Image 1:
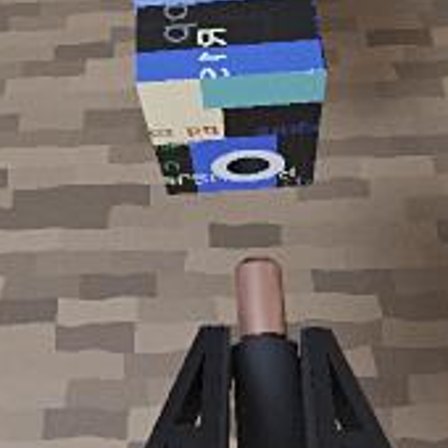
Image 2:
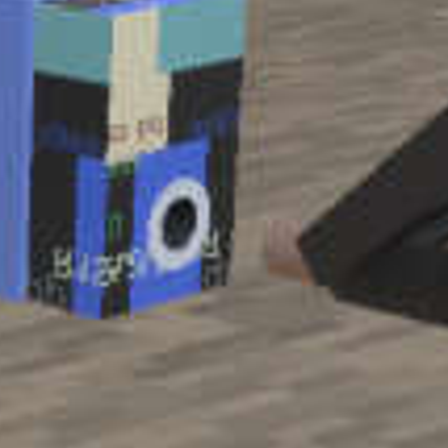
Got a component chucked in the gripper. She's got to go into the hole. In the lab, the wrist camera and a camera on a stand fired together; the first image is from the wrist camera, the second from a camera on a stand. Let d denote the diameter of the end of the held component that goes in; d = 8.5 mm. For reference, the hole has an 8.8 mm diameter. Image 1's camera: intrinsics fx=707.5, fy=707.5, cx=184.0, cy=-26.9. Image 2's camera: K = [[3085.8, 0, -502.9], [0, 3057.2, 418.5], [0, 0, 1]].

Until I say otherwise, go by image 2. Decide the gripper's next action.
It's lined up and straight, so slide it straight in.
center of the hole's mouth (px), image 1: (248, 165)
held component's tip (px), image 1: (256, 261)
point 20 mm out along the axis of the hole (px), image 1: (257, 270)
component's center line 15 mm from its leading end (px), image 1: (264, 352)
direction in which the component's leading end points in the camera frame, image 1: [-0.03, -0.78, 0.63]
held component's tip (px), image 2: (275, 246)
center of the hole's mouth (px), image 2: (179, 224)
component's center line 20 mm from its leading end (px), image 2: (385, 272)
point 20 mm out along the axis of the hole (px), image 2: (283, 248)
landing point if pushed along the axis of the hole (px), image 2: (179, 224)
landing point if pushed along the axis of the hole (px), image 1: (248, 165)
